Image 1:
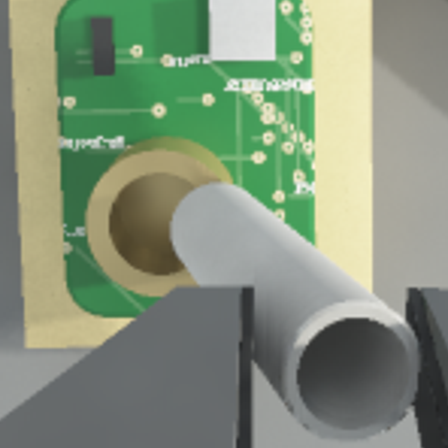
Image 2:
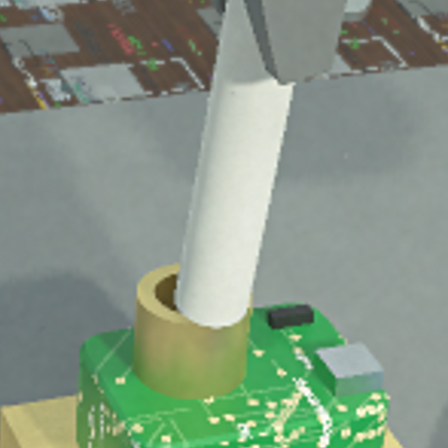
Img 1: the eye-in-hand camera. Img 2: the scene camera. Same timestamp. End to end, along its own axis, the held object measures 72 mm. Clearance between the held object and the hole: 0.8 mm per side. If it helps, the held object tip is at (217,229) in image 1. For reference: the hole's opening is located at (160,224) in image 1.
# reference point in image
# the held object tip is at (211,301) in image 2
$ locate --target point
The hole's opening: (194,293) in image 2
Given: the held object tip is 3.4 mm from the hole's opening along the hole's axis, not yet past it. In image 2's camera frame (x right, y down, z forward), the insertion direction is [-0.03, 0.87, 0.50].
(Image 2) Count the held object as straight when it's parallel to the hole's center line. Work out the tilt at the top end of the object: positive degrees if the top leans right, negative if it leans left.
+4°

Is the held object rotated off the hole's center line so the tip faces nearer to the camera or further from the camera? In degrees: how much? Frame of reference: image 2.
Further, 10°

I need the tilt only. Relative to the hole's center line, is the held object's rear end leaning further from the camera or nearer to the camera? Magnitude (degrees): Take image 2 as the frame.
Nearer, 10°

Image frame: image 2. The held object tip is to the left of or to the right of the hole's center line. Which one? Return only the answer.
Right

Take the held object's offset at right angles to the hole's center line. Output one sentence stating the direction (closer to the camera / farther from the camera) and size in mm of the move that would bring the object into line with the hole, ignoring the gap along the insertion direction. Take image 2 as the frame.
Move it 8 mm farther from the camera.

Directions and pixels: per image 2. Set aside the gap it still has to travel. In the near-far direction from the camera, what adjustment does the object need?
Move it farther from the camera.
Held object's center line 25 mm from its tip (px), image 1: (252,266)
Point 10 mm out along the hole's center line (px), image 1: (155,237)
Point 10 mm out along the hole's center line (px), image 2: (198,246)
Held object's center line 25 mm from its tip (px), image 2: (231,196)
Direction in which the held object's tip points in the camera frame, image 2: [-0.08, 0.75, 0.65]
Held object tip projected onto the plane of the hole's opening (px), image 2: (209,317)
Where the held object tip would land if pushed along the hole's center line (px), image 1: (218,225)
